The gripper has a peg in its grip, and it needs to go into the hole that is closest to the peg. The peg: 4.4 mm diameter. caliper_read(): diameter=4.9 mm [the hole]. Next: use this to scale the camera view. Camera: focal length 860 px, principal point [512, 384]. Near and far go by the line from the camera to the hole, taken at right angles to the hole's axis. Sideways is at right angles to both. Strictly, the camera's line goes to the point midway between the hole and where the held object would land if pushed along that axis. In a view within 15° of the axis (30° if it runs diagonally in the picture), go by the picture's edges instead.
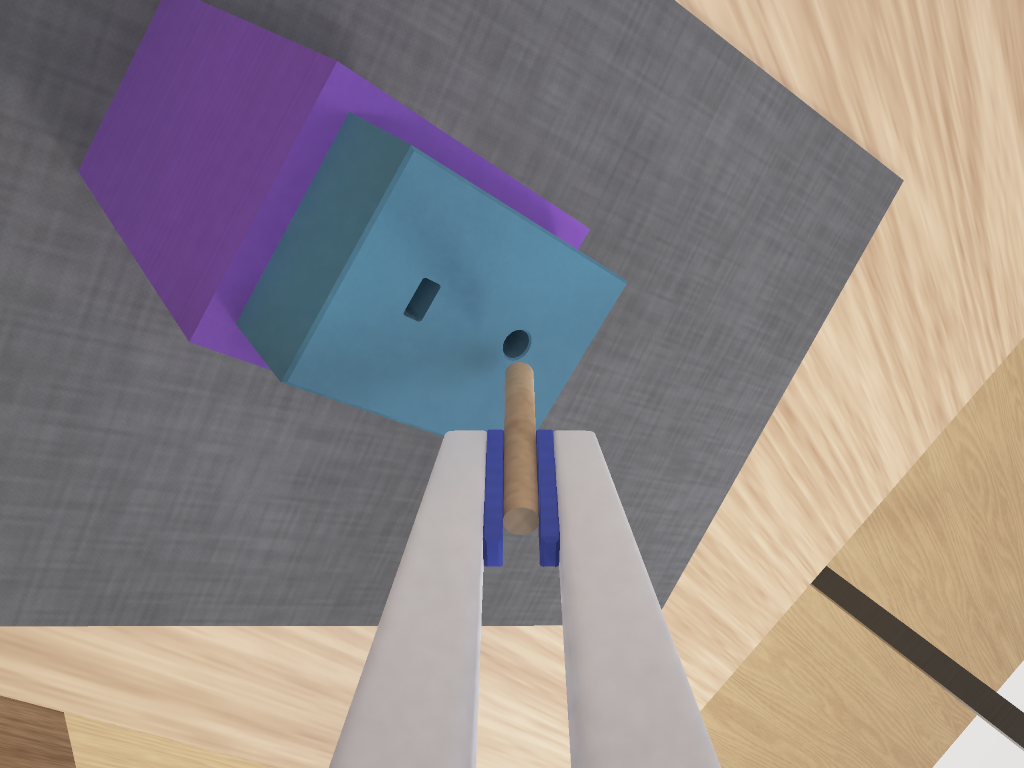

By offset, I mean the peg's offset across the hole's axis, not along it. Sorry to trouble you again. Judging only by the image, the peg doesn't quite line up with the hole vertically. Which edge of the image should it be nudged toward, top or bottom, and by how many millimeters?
Top, 3.4 mm
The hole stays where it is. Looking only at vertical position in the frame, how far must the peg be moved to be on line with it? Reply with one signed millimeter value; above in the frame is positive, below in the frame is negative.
+3.4 mm
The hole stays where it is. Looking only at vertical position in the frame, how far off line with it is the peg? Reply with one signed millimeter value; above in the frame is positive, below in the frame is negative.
-3.4 mm
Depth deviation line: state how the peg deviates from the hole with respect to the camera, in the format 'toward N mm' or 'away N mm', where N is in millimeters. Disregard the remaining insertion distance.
toward 0.9 mm
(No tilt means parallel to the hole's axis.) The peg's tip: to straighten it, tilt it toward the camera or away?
Toward, by 22.5°.
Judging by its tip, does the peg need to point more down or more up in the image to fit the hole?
down
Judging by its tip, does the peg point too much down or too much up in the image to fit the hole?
up
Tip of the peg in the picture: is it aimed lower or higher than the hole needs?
higher
